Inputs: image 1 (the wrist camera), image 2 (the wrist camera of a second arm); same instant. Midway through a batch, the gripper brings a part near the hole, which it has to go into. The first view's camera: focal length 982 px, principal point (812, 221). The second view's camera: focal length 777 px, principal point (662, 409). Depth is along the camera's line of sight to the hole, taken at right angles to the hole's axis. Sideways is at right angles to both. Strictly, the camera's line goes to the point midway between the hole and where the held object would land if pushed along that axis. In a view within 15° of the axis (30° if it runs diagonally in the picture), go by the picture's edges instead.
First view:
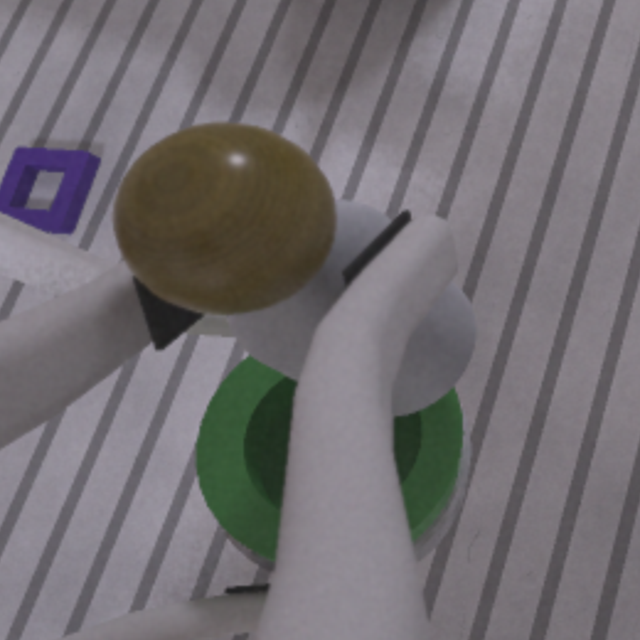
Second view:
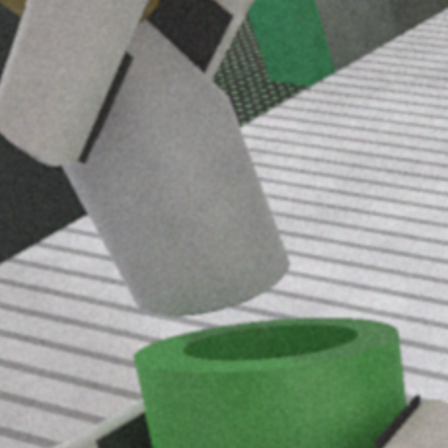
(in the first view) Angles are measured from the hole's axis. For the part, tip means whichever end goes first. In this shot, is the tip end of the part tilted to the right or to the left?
It's tilted to the right.
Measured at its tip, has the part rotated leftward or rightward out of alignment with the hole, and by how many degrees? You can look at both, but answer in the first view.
Rightward, 19.6°
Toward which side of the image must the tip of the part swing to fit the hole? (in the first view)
Left
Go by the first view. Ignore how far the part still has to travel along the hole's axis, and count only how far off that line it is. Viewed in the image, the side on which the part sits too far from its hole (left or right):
Right
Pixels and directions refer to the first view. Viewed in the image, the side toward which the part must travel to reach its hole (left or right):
Left
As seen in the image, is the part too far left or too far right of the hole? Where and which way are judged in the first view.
Too far right
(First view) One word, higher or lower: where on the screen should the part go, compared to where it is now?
lower
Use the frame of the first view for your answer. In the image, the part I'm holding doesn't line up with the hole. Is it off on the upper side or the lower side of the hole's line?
upper
